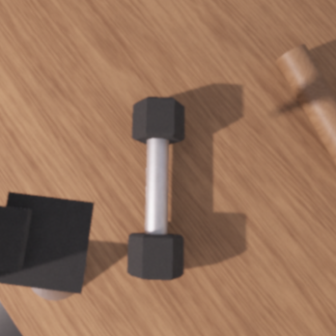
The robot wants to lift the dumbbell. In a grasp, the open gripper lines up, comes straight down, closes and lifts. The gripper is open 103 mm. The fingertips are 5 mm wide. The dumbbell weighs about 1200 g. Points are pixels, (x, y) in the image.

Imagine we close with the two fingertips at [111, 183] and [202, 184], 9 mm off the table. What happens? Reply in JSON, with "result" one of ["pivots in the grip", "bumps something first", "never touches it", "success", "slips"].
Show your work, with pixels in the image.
Way in: clear.
The fingers overlap it by 28 mm from their tips.
Width at the pads: 23 mm
Once gripped, the pads press on it head-on.
Weight: about 1200 g
Center of mass: [157, 186], 4 mm horizontally from the middle of where it's gripped
The pads can hold that.
Answer: {"result": "success"}
